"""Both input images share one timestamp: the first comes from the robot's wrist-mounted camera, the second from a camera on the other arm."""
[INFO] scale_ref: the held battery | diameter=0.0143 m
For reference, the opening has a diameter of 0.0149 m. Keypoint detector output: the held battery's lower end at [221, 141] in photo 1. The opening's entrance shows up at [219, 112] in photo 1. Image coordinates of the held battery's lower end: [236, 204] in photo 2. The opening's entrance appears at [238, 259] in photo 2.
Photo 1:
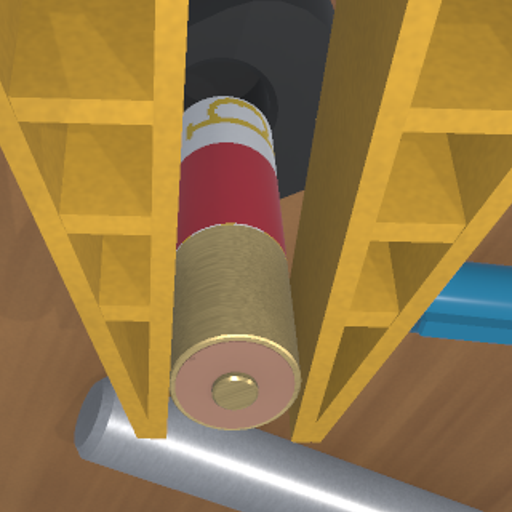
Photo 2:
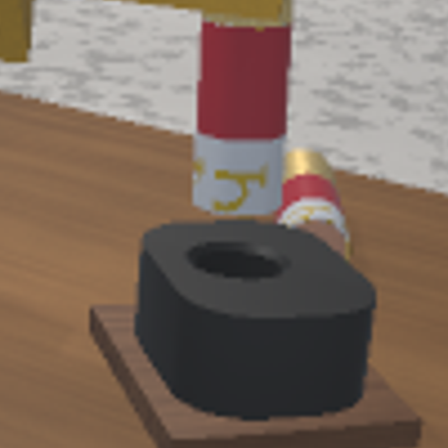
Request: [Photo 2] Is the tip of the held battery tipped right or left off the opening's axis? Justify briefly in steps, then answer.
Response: Tip at [236, 204]
20 mm back along its center line: [243, 82]
If it were straight, that would be at [248, 83]
The difference has a component of 4.6 px left
At about 6.37 px/mm, that's 4.6 / 6.37 = 0.7 mm
Its back end leans asin(0.7 / 20) = 2° that way, so its tip points right
So: Right
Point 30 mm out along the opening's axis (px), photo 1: [225, 238]
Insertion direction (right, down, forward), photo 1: [0.01, -0.75, 0.66]
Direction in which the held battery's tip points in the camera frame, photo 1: [0.01, -0.73, 0.69]
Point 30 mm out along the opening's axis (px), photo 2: [255, 80]
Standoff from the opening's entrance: 9.4 mm
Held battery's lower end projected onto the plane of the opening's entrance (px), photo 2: [231, 258]
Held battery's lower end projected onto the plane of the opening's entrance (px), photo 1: [219, 106]
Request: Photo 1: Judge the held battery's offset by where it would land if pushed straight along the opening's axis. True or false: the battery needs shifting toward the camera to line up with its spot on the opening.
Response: False
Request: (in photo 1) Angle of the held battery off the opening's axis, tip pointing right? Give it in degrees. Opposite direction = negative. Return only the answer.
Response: 0
